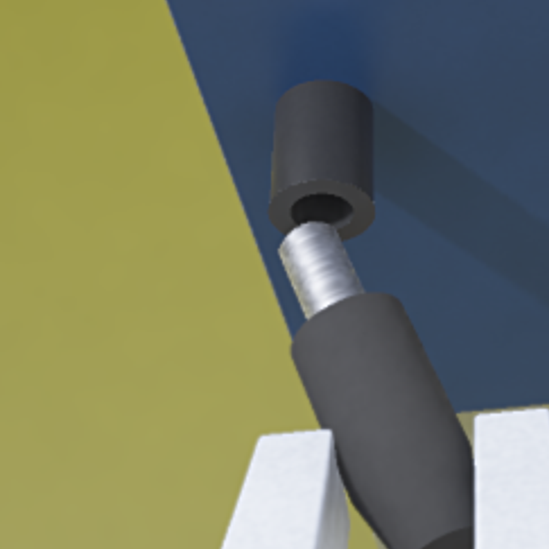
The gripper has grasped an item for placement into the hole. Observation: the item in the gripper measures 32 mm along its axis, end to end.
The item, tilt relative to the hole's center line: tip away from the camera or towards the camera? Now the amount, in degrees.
3 degrees away

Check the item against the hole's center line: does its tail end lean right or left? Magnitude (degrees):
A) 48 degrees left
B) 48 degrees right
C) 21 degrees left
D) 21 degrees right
D

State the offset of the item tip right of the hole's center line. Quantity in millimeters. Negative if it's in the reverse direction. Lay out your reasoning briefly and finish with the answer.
Tip at (305, 236), hole at (322, 212)
Gap along the axis ≈ 2.3 mm
Pushed straight in, it lands at (306, 216)
Its miss has a component of 15.8 px left
Scale that way ≈ 10.98 px/mm
Offset = 15.8 / 10.98 = 1.4 mm
Answer: -1.4

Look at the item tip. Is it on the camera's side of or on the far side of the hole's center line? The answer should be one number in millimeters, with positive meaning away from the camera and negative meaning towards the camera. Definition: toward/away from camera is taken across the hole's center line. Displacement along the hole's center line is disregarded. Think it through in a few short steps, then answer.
Tip at (305, 236), hole at (322, 212)
Gap along the axis ≈ 2.3 mm
Pushed straight in, it lands at (306, 216)
Its miss has a component of 4.4 px away from the camera
Scale that way ≈ 6.51 px/mm
Offset = 4.4 / 6.51 = 0.7 mm
Answer: 0.7
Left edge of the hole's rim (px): (289, 211)
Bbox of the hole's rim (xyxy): [289, 192, 354, 231]
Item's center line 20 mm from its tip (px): (387, 419)
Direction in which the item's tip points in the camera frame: [-0.41, -0.66, 0.62]
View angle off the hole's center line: 54 degrees
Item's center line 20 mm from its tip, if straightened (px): (298, 440)
